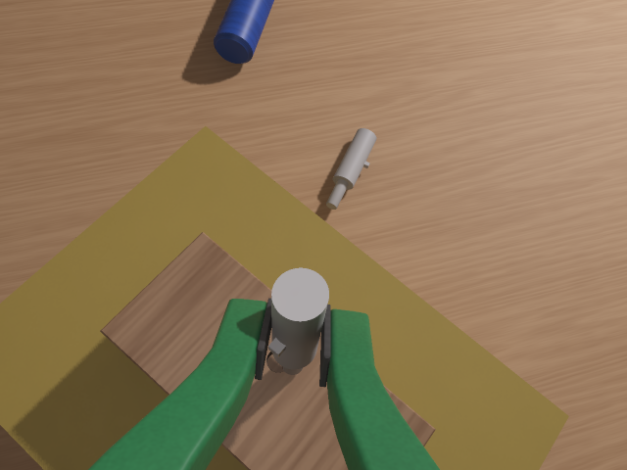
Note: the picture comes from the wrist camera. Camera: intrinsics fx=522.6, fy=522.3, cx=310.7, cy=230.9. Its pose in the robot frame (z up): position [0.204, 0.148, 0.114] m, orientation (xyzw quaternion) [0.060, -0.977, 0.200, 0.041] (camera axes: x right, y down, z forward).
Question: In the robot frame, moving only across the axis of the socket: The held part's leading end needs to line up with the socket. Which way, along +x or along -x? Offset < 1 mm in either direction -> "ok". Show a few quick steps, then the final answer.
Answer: Move right ≈ -3.5 mm, along [-0.99, -0.10, 0.00]
Move toward the bottom of the picture ≈ -1.0 mm, along [-0.10, 0.99, 0.00]
x: -3.5 × -0.99 + -1.0 × -0.1 = 3.6 mm
Final answer: +x

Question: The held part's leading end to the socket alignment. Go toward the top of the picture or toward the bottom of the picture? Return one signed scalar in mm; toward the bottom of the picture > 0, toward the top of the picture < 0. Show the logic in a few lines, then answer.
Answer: Leading end at (292, 364), socket at (278, 360)
Gap along the axis ≈ 1.1 mm
Pushed straight in, it lands at (292, 364)
Its miss has a component of 4.2 px toward the bottom of the picture
Scale that way ≈ 4.07 px/mm
Offset = 4.2 / 4.07 = 1.0 mm
Final answer: -1.0

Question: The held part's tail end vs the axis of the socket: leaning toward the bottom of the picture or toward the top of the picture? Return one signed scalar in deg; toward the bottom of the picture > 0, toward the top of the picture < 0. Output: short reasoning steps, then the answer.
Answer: Leading end at (292, 364)
30 mm back along its center line: (297, 320)
If it were straight, that would be at (303, 341)
The difference has a component of 20.8 px toward the top of the picture
At about 5.05 px/mm, that's 20.8 / 5.05 = 4.1 mm
Its tail end leans asin(4.1 / 30) = 8° that way, so its leading end points toward the bottom of the picture
Final answer: -8

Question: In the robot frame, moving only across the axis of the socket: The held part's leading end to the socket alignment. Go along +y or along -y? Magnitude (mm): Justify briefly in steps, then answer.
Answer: Move right ≈ -3.5 mm, along [-0.99, -0.10, 0.00]
Move toward the bottom of the picture ≈ -1.0 mm, along [-0.10, 0.99, 0.00]
y: -3.5 × -0.1 + -1.0 × 0.99 = -0.6 mm
Final answer: -y, 0.6 mm

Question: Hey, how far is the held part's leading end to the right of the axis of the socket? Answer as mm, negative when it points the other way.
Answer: 3.5

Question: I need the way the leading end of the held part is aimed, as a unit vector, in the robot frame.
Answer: [-0.05, 0.13, -0.99]

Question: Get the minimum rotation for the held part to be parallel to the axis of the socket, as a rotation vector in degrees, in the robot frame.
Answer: [-8, -3, 0]

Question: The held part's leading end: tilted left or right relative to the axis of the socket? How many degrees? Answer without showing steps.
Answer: right, 2°

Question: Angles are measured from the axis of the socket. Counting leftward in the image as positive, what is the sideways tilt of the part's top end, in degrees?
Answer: 2°

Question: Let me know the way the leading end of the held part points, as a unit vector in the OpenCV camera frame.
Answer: [-0.06, 0.51, 0.86]

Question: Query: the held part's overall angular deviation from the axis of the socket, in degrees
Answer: 8°
